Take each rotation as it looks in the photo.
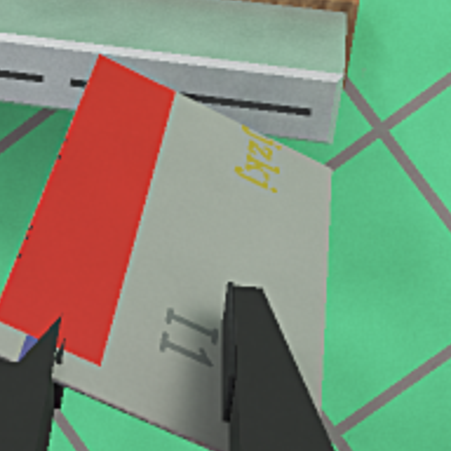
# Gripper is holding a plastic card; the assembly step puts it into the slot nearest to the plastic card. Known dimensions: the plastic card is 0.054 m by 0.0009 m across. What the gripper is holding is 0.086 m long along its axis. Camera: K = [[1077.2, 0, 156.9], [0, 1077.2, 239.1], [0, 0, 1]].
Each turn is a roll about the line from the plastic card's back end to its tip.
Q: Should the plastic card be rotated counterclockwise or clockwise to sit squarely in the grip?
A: Counterclockwise
